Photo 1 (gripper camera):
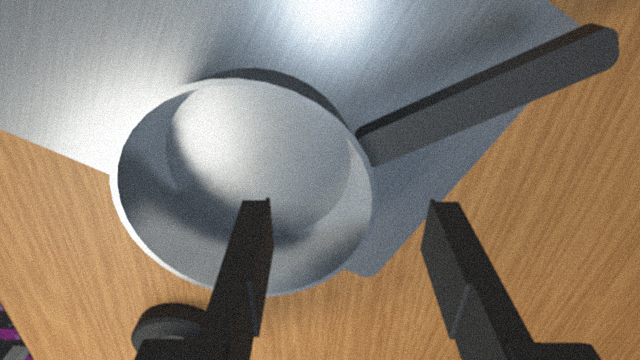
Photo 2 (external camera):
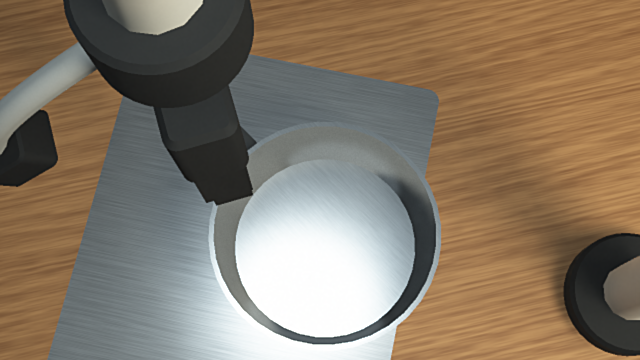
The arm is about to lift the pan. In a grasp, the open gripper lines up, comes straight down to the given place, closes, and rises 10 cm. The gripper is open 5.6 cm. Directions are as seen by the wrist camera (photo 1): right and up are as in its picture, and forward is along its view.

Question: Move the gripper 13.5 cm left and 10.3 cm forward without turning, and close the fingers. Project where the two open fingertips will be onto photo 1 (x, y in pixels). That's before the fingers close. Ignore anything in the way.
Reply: [86, 205] and [172, 205]

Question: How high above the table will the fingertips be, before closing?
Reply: 5.0 cm

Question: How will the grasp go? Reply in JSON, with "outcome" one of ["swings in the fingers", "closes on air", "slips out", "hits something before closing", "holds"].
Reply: {"outcome": "swings in the fingers"}

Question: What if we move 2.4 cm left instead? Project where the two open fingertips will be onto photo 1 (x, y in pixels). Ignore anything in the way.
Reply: [207, 223] and [359, 224]

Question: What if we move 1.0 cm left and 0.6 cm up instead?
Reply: [244, 208] and [396, 209]

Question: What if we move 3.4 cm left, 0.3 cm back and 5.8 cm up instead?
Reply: [178, 63] and [333, 64]
